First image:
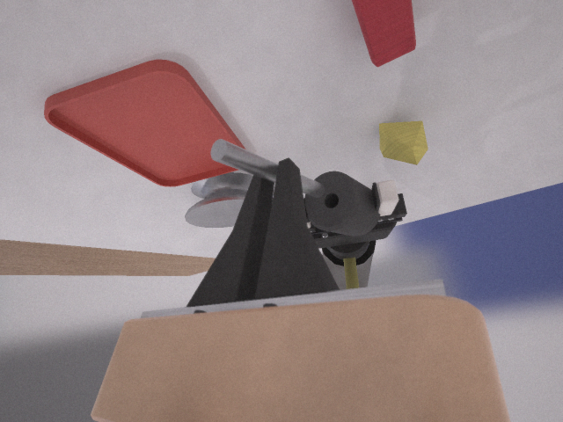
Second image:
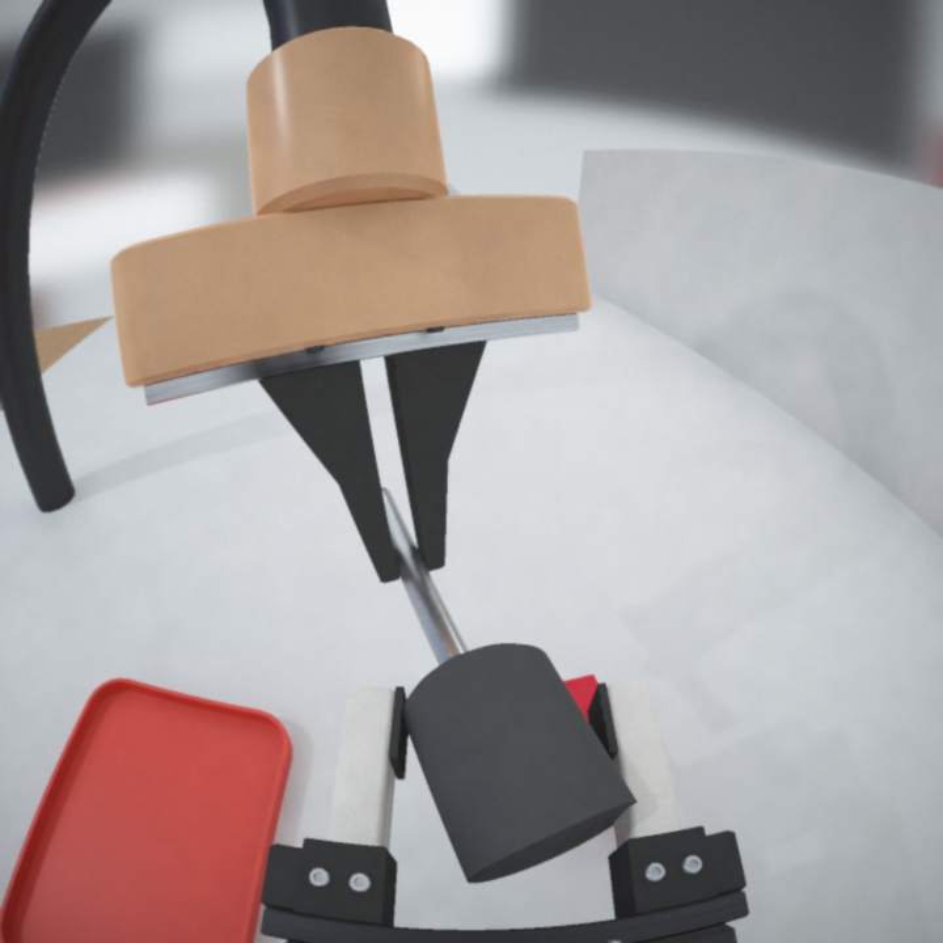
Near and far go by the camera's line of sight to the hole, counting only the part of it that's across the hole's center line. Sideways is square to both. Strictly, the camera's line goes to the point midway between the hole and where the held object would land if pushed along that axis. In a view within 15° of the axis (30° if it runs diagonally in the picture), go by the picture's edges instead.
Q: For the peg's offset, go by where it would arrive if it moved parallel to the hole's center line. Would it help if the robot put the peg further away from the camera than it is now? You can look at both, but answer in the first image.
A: No

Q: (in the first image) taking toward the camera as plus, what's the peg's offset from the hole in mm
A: -5.6 mm

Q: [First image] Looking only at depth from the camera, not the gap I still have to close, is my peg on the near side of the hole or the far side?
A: It's on the far side.

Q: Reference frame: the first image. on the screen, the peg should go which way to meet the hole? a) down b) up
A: a

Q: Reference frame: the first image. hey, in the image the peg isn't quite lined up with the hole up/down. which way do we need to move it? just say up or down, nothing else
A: down

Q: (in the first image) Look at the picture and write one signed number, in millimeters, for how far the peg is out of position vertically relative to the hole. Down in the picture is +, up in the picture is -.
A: -2.8 mm

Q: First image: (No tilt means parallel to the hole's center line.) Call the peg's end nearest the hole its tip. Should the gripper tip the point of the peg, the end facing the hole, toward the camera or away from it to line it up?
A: Away from it

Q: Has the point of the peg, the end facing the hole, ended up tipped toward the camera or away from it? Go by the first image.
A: Toward the camera
